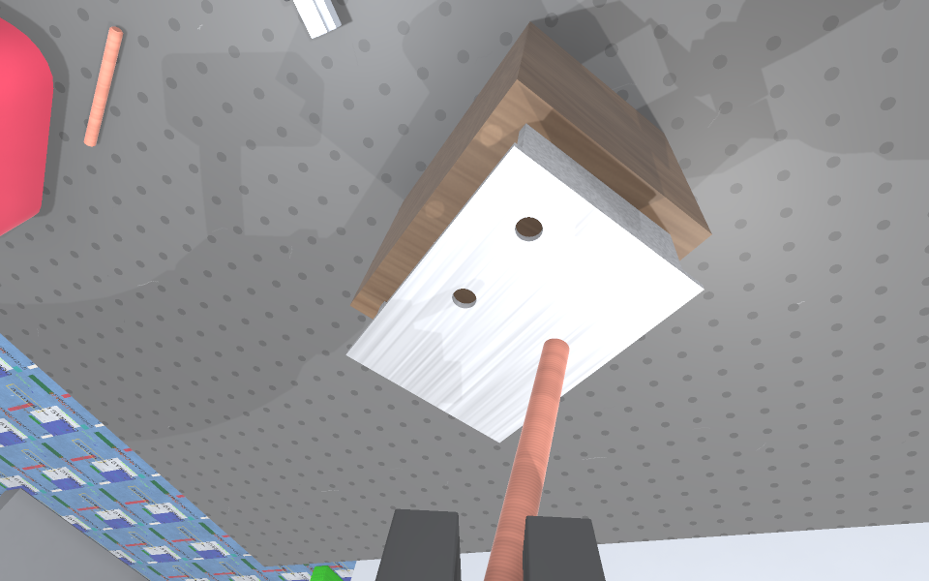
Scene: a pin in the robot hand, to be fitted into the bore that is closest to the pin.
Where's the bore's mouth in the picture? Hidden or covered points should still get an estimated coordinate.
[528, 229]
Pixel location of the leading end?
[556, 345]
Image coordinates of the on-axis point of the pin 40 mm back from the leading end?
[512, 541]
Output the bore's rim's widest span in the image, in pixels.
28 px
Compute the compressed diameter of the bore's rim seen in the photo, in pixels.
24 px
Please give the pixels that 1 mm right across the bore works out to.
4.0
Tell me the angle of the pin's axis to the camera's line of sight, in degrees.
43 degrees
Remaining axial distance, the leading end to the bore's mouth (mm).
39 mm
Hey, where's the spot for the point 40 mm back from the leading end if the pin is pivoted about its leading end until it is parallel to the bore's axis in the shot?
[557, 548]
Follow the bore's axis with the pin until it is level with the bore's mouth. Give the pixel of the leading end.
[556, 242]
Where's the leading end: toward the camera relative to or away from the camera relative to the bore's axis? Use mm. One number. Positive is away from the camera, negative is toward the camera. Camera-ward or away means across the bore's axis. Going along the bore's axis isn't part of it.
4
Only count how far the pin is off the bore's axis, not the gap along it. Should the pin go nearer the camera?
Yes
